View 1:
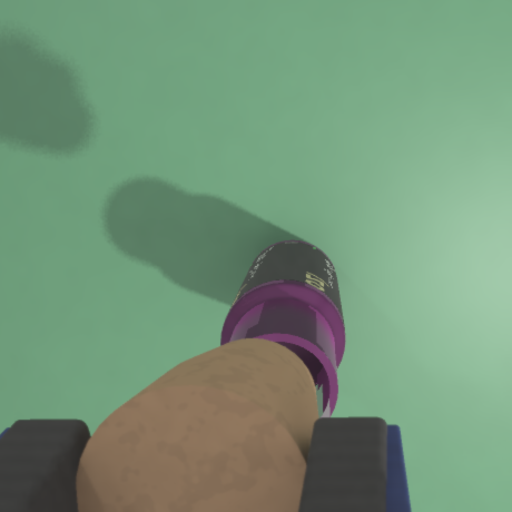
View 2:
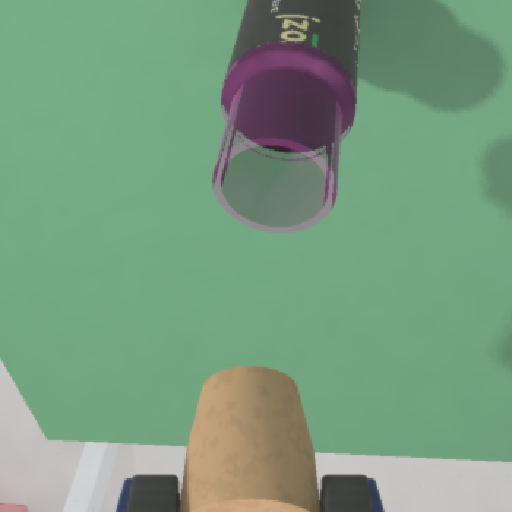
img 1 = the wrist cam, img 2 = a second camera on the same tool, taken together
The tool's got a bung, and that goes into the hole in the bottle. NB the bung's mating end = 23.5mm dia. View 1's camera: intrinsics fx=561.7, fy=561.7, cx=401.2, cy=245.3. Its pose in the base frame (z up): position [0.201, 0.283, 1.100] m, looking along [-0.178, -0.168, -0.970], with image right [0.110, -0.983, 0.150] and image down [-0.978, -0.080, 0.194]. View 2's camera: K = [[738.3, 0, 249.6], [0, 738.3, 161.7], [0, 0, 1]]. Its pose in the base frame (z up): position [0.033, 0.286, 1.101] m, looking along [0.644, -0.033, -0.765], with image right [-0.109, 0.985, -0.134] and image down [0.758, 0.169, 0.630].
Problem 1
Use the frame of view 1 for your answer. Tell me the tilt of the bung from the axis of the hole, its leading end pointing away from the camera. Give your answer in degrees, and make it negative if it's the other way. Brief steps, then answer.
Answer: Leading end at [254, 398]
20 mm back along its center line: [211, 468]
If it were straight, that would be at [236, 476]
The difference has a component of 4.7 px closer to the camera
At about 7.86 px/mm, that's 4.7 / 7.86 = 0.6 mm
Its tail end leans asin(0.6 / 20) = 2° that way, so its leading end points farther from the camera
Answer: 2
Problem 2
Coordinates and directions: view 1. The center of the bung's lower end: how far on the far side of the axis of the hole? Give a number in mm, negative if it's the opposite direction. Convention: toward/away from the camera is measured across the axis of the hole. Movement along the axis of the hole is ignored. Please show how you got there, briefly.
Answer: View 1: leading end at [254, 398], hole at [276, 391]
View 2: leading end at [250, 392], hole at [274, 187]
Let g be the gap along the axis, d the offset away from view 1's camera, and s the offset to the right in view 1
s ≈ -3.8 mm
In view 1 it looks 1.3 mm out along the axis: 0.43 g + 0.9 d + 0.03 s = 1.3
In view 2 it looks 40.2 mm out along the axis: 0.67 g - 0.74 d - 0.08 s = 40.2
Solving: g = 40.1 mm, d = -17.6 mm
Answer: -17.6
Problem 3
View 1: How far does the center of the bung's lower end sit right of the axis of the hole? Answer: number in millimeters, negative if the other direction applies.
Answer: -3.8
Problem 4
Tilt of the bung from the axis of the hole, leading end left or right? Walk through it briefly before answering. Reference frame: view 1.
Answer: Leading end at [254, 398]
20 mm back along its center line: [211, 468]
If it were straight, that would be at [236, 476]
The difference has a component of 25.3 px left
At about 8.86 px/mm, that's 25.3 / 8.86 = 2.9 mm
Its tail end leans asin(2.9 / 20) = 8° that way, so its leading end points right
Answer: right
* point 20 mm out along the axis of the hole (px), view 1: [269, 438]
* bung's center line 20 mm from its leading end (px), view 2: [250, 495]
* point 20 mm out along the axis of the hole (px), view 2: [263, 253]
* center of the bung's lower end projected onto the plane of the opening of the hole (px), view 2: [272, 245]
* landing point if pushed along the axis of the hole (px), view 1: [273, 315]
